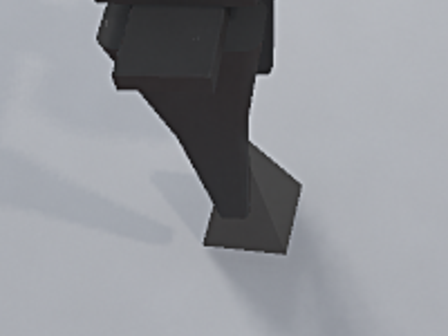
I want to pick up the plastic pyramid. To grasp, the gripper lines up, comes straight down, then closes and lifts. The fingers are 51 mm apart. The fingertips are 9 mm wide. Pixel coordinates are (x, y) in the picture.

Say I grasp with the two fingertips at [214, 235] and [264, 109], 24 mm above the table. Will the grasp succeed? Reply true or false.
true
